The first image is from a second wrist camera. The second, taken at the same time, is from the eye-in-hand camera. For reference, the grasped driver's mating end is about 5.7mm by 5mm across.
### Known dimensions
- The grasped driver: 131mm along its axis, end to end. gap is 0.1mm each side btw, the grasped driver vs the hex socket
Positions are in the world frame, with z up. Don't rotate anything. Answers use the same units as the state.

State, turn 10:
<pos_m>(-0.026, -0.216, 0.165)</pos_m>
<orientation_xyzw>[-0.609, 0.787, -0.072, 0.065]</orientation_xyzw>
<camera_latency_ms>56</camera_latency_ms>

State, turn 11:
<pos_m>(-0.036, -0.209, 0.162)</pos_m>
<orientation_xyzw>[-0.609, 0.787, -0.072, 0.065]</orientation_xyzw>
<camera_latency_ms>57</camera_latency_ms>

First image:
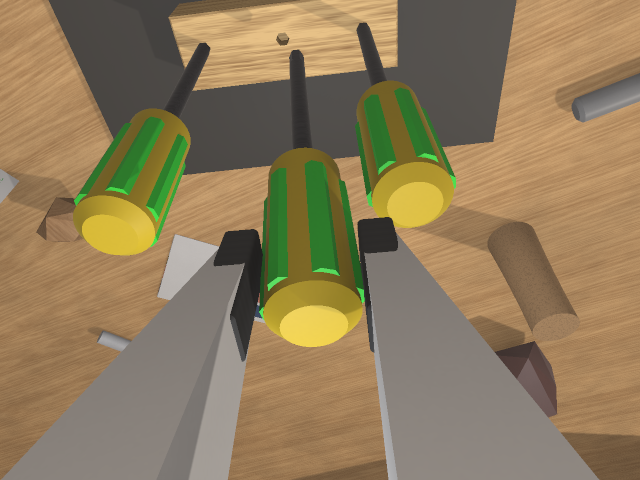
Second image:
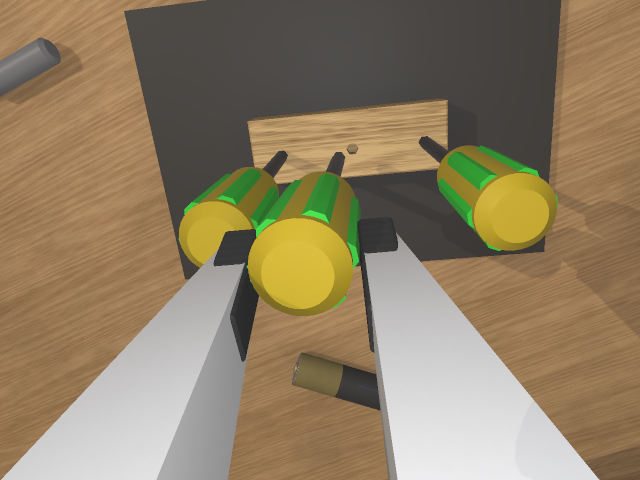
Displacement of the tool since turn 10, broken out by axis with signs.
(-0.010, 0.007, -0.003)

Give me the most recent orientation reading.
[-0.609, 0.787, -0.072, 0.065]

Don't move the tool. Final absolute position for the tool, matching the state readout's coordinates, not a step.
(-0.036, -0.209, 0.162)
